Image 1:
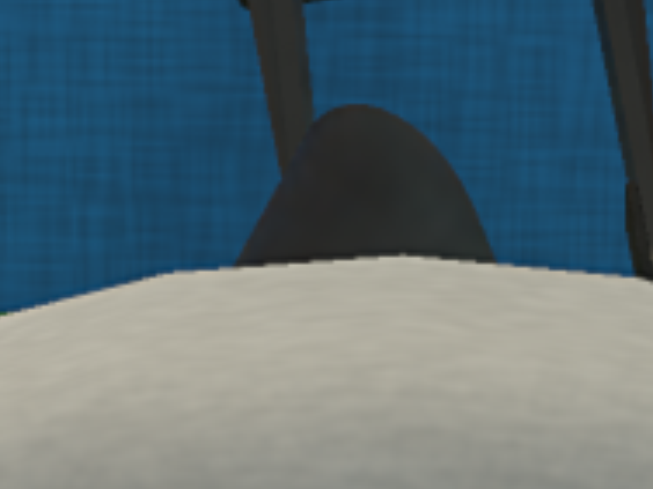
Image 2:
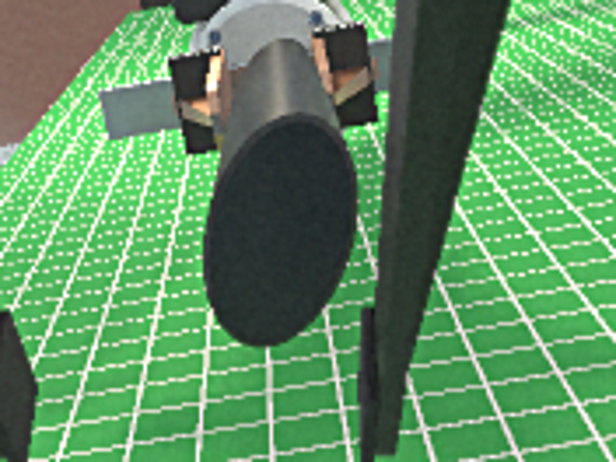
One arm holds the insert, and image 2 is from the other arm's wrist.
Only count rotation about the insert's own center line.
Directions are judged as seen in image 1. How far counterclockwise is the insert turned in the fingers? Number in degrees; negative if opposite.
25
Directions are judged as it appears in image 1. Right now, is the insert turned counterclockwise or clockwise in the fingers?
Counterclockwise
